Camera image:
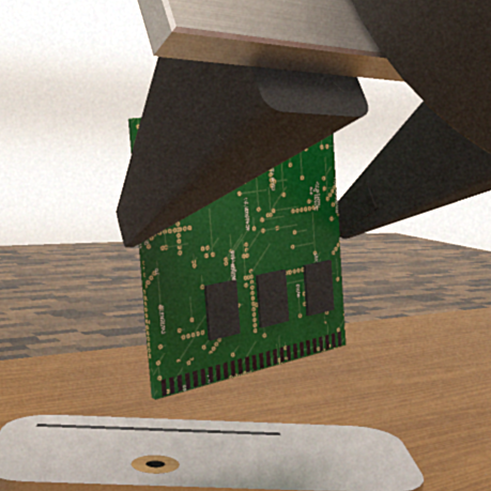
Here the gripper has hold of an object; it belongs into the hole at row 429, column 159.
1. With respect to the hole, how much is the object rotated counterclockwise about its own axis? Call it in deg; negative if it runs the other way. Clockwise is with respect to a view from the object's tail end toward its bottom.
33

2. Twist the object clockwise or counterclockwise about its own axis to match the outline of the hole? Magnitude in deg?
Clockwise, 33°

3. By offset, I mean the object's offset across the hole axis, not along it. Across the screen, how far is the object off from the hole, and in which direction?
21.0 mm to the right

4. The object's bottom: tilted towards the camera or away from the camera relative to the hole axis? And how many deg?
Away, 1°

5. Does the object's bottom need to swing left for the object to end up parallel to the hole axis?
Yes

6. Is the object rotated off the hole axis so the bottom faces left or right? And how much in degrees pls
Right, 7°

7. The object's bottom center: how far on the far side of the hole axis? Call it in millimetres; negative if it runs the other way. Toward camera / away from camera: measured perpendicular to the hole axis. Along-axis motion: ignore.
4.0

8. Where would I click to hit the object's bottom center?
(256, 370)

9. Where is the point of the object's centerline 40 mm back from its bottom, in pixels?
(243, 197)

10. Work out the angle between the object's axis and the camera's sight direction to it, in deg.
74°

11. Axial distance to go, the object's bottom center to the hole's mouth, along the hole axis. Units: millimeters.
13.6 mm

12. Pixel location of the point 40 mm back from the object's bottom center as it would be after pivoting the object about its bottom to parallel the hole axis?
(266, 196)

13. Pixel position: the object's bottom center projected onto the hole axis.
(162, 370)

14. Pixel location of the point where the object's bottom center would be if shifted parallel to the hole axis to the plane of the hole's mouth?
(252, 427)
